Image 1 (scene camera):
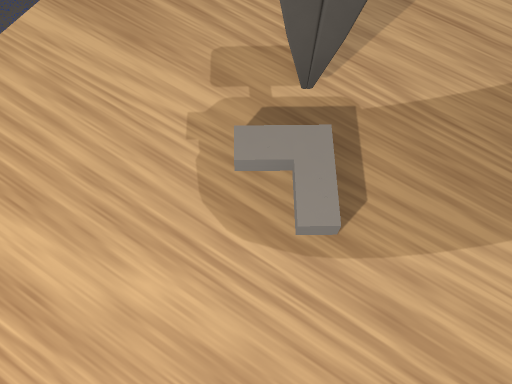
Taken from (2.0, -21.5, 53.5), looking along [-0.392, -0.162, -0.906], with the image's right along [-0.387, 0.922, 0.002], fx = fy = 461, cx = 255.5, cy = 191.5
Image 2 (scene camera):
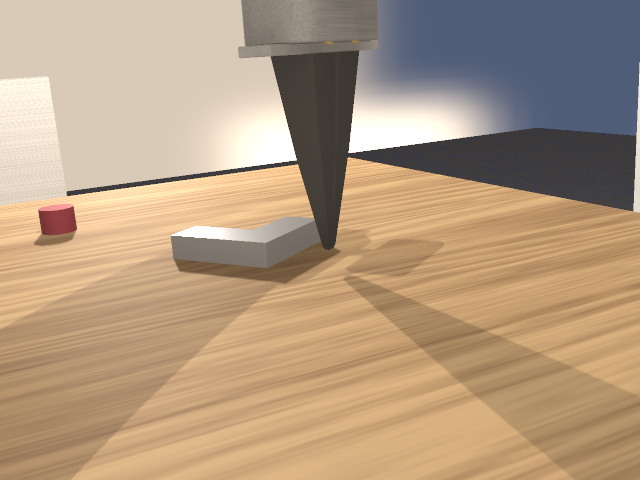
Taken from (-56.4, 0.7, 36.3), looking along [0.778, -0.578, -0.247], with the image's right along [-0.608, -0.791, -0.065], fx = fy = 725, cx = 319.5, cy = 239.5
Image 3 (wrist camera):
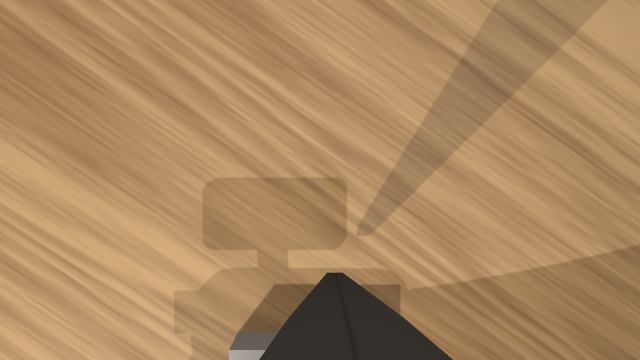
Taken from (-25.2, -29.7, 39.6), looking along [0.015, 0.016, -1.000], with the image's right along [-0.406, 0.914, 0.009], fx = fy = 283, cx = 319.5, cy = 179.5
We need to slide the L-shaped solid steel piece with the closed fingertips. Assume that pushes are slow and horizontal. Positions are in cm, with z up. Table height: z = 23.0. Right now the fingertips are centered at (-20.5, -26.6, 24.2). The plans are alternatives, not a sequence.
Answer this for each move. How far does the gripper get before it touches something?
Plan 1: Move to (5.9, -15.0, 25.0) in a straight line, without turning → About 3.6 cm
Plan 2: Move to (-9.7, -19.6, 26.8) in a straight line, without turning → All the way
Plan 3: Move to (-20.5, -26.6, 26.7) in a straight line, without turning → All the way
